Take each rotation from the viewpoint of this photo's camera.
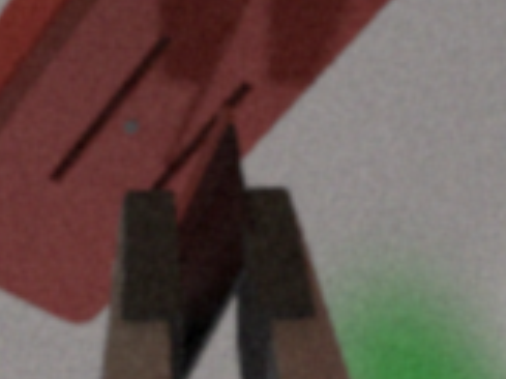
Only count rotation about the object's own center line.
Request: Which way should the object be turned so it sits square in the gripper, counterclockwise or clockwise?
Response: Counterclockwise
